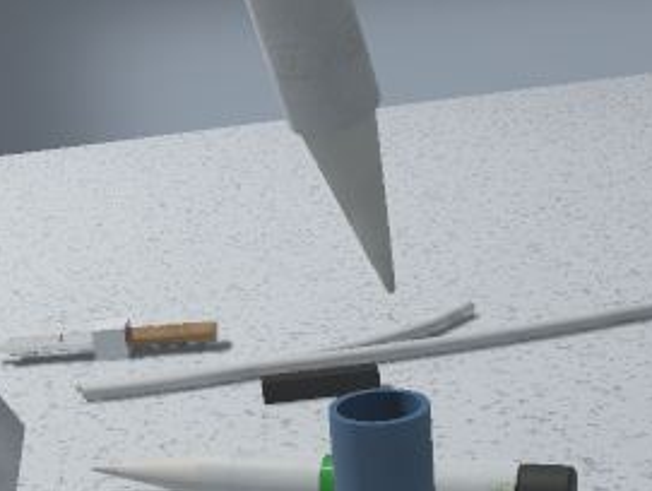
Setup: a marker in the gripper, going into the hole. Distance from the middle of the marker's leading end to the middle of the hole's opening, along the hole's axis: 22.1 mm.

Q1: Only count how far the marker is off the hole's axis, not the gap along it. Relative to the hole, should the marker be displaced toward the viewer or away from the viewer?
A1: Away from the viewer
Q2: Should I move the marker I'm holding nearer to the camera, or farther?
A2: I should move it farther.
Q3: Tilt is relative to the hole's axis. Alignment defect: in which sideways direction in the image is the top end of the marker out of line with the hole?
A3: Left
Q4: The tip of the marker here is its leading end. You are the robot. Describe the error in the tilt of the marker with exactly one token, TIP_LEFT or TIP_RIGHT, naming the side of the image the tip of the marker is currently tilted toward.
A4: TIP_RIGHT
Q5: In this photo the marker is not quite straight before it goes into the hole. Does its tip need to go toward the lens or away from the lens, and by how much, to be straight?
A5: Toward the lens, 19°
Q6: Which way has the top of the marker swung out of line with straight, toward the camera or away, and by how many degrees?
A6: Toward the camera, 19°
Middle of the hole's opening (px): (378, 406)
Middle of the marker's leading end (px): (391, 291)
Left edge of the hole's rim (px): (336, 408)
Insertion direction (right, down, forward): [0.11, 0.93, 0.35]
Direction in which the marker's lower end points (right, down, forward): [0.33, 0.74, 0.59]
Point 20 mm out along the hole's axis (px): (371, 294)
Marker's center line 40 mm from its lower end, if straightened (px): (375, 36)
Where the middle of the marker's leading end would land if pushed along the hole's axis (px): (399, 417)
